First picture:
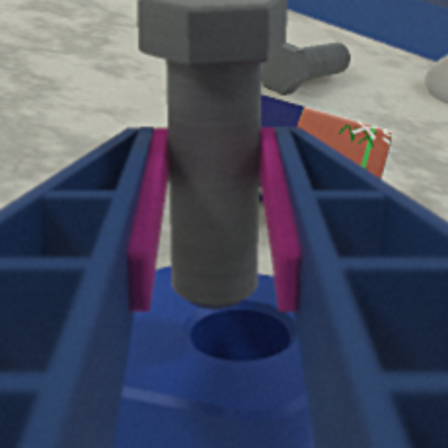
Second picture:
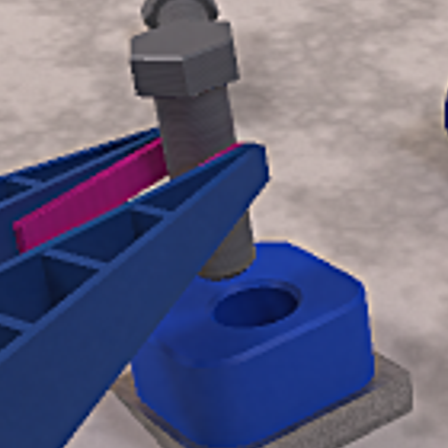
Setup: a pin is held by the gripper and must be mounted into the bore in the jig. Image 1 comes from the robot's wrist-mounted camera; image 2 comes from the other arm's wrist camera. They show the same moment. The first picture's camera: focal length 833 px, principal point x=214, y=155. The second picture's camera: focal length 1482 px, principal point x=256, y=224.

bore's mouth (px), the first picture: x=239, y=328
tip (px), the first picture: x=214, y=293
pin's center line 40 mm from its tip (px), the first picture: x=213, y=12
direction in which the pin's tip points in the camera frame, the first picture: [0.00, 0.94, 0.35]
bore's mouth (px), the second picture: x=254, y=302
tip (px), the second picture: x=223, y=268
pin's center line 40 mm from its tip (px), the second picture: x=182, y=50
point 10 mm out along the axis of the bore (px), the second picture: x=245, y=251
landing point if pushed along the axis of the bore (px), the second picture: x=229, y=304
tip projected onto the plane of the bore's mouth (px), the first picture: x=214, y=337
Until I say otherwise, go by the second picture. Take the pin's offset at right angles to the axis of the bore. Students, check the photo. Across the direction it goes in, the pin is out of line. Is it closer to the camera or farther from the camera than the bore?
Farther
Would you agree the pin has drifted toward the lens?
No
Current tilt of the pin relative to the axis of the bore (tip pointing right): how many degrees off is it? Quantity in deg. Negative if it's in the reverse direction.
1
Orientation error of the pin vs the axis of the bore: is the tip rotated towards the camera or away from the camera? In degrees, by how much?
0°
